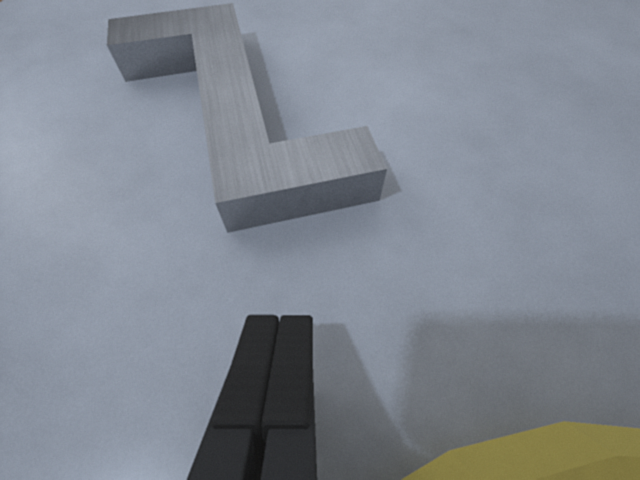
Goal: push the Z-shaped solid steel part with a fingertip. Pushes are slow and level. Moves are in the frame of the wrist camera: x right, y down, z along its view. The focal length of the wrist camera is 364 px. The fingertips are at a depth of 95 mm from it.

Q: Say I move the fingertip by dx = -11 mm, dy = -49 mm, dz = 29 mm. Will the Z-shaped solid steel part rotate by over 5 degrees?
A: No.

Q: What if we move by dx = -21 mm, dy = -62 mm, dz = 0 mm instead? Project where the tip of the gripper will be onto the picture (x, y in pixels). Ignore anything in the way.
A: (199, 104)

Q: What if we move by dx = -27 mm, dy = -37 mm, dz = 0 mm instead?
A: (176, 202)
